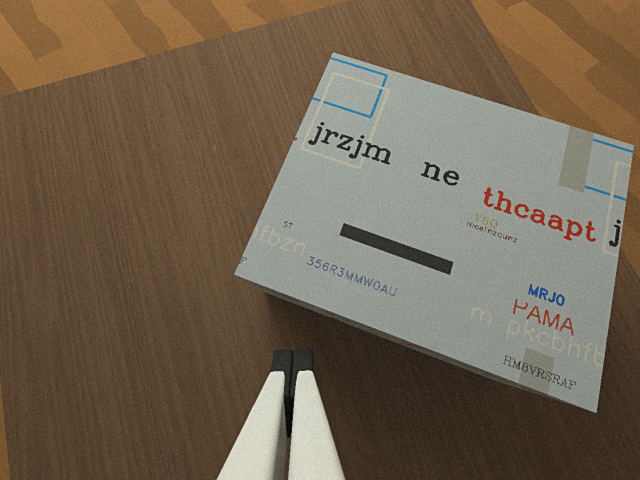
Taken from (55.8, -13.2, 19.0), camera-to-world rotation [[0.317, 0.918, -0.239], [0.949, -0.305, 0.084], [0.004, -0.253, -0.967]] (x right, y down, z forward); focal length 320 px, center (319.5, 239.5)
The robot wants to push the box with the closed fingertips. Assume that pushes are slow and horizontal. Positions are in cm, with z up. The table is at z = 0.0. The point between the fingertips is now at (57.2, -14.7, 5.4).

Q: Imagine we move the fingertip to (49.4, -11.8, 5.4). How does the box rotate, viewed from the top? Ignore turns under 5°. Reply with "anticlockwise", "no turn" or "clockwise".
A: clockwise
